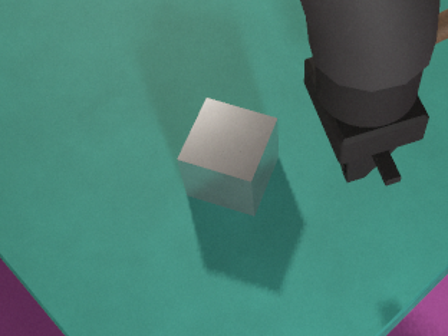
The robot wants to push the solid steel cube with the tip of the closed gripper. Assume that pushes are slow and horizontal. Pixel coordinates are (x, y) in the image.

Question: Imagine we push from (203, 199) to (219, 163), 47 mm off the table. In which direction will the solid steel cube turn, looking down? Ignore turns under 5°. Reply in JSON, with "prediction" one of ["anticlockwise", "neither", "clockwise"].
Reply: {"prediction": "neither"}
